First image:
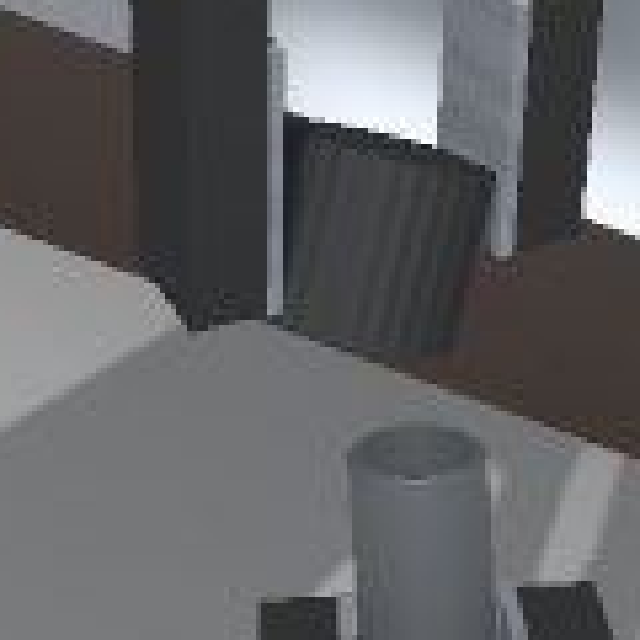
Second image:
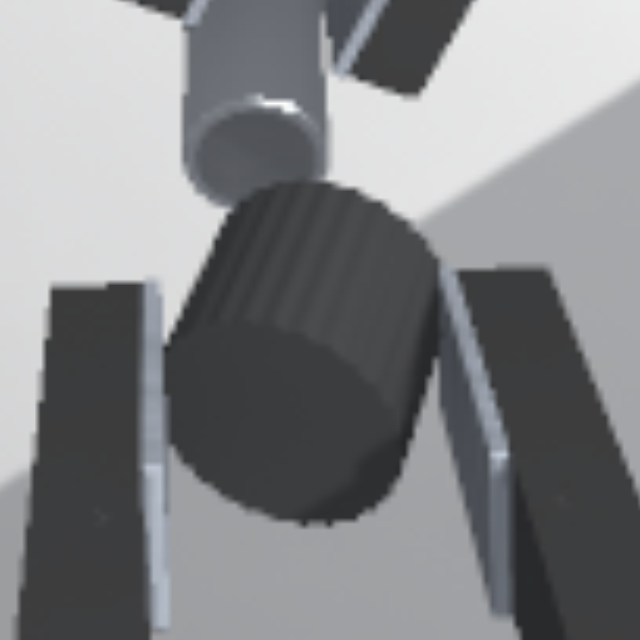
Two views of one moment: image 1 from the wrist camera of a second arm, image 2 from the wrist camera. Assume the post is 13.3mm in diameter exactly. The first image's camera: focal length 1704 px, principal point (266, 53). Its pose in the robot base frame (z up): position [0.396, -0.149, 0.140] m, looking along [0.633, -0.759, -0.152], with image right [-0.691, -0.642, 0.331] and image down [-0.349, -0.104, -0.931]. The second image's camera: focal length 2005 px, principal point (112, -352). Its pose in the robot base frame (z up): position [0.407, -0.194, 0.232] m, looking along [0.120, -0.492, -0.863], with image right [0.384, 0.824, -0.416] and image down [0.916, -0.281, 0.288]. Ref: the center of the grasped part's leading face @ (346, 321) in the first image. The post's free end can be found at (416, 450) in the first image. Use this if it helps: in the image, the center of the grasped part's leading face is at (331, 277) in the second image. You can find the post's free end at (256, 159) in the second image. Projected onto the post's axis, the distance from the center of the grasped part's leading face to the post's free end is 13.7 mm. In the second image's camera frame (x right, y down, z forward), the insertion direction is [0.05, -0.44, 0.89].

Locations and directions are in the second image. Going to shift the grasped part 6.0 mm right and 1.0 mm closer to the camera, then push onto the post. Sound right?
Not yet. That move goes the wrong way. Swing the grasped part's tail end 18° right and 2° farther from the camera, pivoting on its leading end. Shift the grasped part 6.0 mm left and 1.0 mm closer to the camera. Then push it straight on.
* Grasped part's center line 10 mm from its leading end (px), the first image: (372, 217)
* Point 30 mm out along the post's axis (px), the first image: (399, 142)
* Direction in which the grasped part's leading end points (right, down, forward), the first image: [-0.23, 0.97, 0.08]
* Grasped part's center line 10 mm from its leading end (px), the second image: (298, 362)
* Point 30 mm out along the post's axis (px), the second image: (262, 424)
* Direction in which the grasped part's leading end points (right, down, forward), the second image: [0.35, -0.40, 0.84]
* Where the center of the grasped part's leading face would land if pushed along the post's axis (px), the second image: (324, 166)
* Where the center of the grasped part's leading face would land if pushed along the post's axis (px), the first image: (355, 461)
